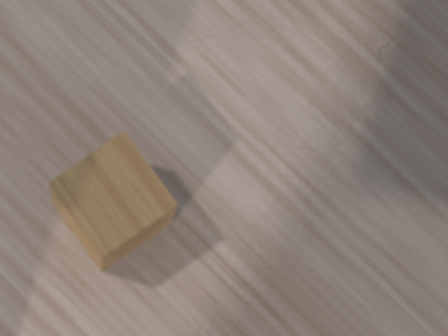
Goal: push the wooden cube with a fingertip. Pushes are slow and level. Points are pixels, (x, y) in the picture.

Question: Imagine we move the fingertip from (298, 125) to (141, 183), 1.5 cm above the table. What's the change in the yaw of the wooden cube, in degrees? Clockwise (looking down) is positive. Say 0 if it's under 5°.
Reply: 0
